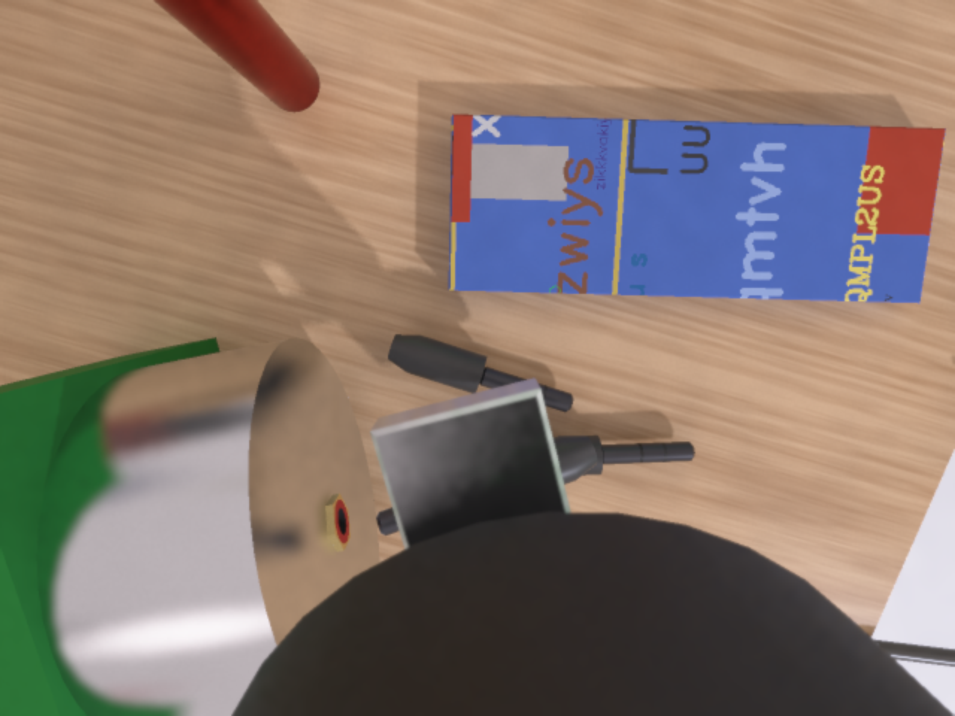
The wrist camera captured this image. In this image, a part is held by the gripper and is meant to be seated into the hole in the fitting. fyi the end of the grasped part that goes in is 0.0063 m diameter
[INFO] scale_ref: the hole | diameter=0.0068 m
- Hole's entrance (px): (342, 521)
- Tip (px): (378, 525)
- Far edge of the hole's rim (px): (346, 520)
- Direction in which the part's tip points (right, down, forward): [-0.94, 0.31, -0.13]
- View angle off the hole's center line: 73 deg
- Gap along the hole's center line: 8 mm
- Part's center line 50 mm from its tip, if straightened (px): (571, 489)
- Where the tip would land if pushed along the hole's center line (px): (346, 531)

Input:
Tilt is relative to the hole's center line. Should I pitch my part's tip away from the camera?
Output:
Yes.

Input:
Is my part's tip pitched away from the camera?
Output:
No.

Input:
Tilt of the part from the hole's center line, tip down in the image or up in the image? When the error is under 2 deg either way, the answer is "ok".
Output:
Down

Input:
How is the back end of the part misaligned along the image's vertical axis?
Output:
Tilted up

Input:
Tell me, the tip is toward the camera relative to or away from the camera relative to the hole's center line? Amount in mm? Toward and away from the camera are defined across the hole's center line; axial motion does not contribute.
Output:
Away, 3 mm

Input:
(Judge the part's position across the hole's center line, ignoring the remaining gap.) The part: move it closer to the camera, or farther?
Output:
Closer

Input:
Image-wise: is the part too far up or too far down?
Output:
Too far down
